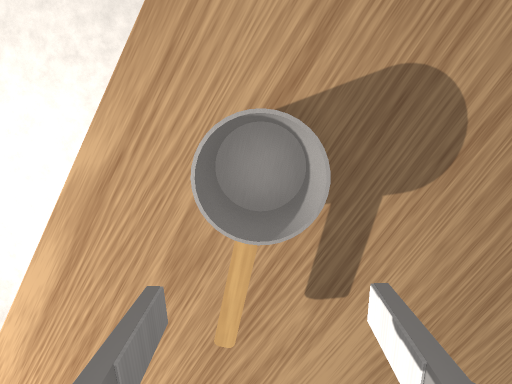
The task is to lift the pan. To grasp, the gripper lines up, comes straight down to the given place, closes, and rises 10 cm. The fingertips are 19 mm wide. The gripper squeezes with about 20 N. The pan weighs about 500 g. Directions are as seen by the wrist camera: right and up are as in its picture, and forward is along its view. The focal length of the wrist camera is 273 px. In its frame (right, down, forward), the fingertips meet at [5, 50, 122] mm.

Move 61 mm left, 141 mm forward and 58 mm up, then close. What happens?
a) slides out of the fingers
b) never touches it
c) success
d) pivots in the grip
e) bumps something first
c
